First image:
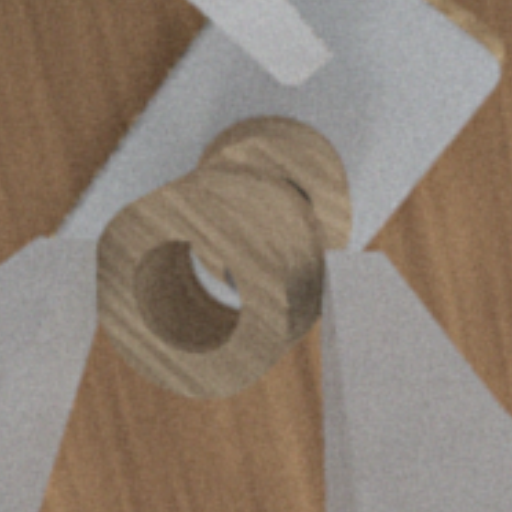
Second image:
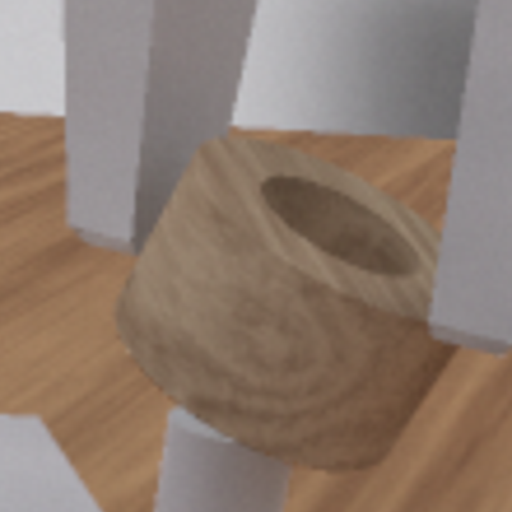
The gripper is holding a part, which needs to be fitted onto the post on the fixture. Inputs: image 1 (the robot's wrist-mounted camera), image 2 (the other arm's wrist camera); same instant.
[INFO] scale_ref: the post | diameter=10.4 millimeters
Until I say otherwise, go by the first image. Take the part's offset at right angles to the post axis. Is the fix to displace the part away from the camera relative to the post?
Yes

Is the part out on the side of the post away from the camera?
No

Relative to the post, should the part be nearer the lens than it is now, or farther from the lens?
Farther

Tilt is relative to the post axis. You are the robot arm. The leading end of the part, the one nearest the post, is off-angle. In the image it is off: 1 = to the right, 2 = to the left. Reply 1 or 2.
1

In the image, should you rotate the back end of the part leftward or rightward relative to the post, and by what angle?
Rightward, 22°

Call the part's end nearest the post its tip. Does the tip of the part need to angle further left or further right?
Further left

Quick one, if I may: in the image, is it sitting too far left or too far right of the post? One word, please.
left

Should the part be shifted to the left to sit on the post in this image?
No
